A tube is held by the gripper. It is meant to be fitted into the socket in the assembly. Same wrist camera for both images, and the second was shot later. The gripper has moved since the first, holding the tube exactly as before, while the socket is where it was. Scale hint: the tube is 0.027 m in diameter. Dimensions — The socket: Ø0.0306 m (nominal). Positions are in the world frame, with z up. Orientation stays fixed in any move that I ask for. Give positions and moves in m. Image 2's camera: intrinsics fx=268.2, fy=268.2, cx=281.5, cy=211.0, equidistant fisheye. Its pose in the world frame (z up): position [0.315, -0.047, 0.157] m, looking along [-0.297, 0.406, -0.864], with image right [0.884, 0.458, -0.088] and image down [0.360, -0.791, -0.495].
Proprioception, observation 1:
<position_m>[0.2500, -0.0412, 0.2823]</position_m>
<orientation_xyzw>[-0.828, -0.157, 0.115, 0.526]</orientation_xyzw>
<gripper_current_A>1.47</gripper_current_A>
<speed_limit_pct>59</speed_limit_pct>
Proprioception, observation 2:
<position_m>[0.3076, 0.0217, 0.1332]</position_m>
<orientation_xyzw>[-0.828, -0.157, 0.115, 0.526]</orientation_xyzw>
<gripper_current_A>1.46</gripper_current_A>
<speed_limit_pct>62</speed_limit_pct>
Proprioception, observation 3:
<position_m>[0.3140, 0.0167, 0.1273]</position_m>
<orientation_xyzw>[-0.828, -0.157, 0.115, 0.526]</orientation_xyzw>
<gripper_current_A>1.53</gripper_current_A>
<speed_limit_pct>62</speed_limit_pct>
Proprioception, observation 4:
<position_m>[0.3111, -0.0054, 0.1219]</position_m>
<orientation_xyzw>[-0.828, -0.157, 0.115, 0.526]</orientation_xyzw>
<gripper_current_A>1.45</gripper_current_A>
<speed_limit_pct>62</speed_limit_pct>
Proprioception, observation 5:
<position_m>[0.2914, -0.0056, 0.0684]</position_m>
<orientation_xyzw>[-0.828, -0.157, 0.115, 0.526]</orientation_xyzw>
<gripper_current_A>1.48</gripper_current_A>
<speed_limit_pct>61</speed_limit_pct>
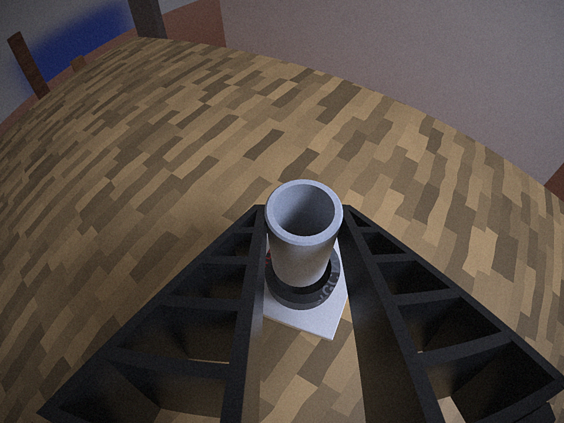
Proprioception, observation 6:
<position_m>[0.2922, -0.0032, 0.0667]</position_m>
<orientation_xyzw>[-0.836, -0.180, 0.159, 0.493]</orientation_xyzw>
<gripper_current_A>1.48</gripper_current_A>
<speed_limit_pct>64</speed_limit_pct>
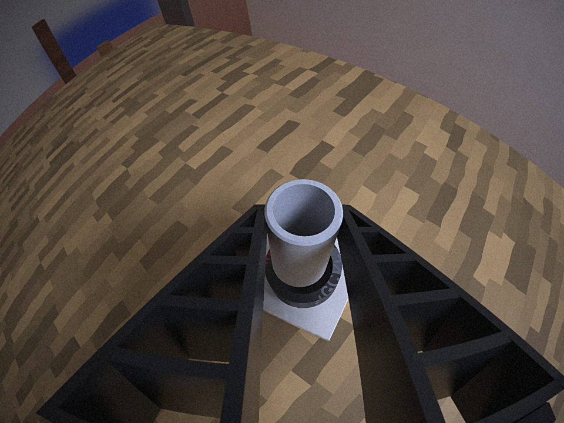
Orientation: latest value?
[-0.836, -0.180, 0.159, 0.493]
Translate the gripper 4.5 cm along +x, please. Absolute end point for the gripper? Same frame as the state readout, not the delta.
[0.3372, -0.0032, 0.0667]
